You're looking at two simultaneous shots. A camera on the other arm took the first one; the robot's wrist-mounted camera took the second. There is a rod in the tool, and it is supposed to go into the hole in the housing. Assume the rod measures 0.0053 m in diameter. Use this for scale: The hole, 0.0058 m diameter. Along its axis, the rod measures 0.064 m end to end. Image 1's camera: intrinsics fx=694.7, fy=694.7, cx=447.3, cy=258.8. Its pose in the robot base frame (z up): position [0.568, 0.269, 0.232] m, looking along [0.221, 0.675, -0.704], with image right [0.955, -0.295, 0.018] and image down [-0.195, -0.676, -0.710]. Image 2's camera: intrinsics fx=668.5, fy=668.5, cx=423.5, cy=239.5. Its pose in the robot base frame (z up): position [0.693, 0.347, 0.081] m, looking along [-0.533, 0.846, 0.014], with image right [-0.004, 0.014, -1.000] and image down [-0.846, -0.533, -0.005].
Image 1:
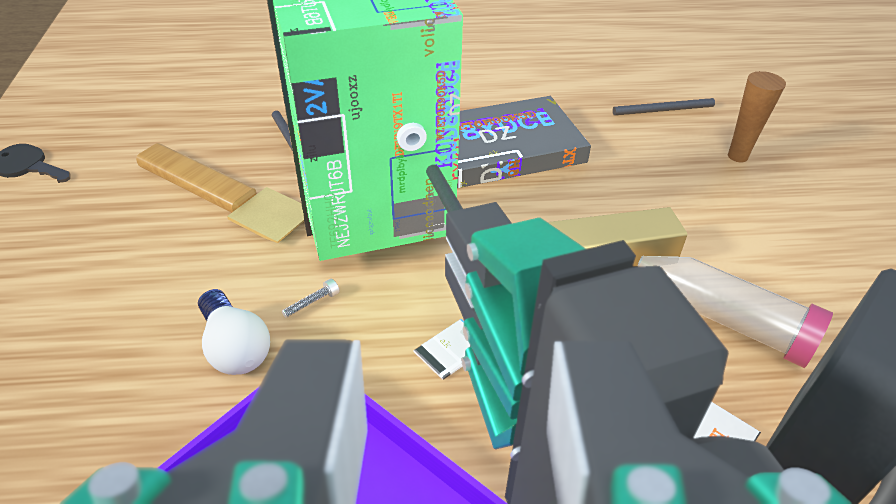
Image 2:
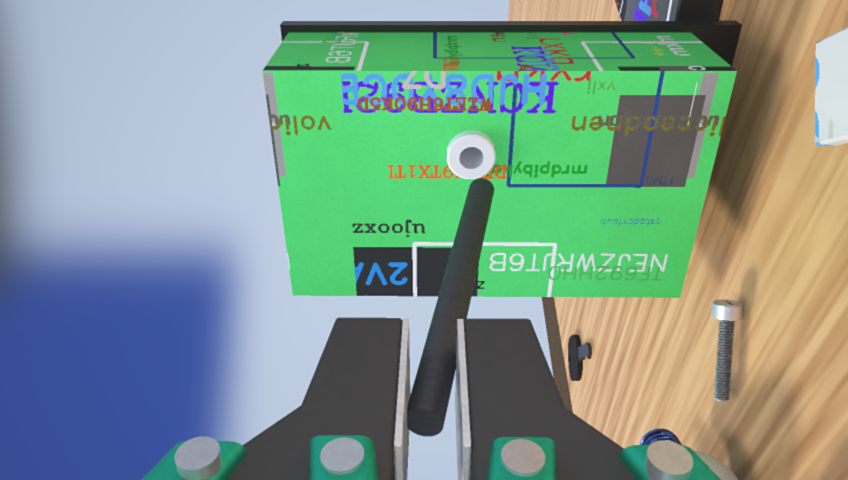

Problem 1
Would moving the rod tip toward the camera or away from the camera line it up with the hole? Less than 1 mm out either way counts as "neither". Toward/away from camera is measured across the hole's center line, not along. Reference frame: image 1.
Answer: Toward
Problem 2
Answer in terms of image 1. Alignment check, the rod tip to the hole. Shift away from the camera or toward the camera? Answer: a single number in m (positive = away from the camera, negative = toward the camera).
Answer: -0.002
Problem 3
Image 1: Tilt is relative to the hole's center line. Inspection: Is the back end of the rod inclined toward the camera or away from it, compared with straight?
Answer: The back end is inclined 10° toward the camera.
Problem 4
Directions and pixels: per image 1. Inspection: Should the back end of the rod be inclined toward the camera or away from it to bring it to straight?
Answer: The back end should be inclined 10° away from the camera.
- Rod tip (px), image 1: [432, 170]
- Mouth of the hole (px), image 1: [412, 139]
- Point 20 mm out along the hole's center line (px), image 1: [426, 169]
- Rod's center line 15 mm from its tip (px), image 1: [443, 189]
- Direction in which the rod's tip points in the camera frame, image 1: [-0.27, -0.55, 0.79]
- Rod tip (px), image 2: [481, 189]
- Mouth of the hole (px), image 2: [471, 158]
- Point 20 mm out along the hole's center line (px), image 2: [475, 198]
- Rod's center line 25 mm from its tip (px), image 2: [464, 256]
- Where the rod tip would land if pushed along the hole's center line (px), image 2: [476, 149]
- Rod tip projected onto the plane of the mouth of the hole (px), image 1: [418, 140]
